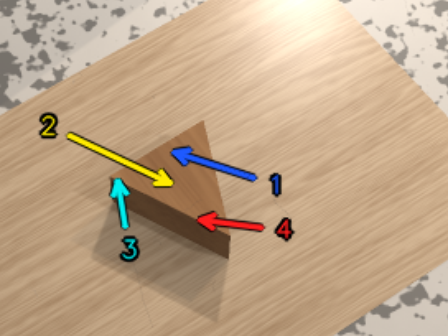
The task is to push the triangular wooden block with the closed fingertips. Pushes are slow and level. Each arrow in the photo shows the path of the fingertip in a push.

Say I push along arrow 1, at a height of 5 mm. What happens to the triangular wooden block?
It slides, and turns counterclockwise by about 40° (seen from above).

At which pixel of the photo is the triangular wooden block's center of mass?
(181, 189)

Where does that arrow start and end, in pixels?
From (253, 177) to (174, 152)
